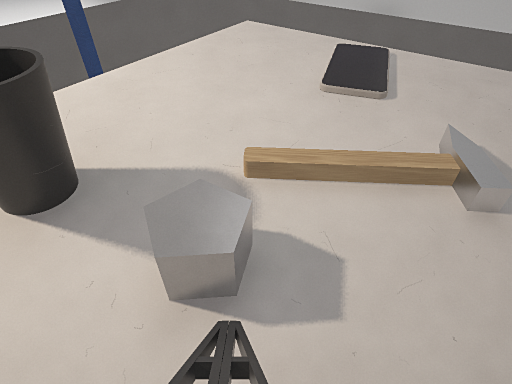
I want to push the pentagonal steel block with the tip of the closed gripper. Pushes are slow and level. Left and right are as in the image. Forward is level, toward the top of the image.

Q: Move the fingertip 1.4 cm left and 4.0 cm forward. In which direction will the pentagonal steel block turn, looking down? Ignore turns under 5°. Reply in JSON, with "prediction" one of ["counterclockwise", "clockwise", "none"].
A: {"prediction": "none"}
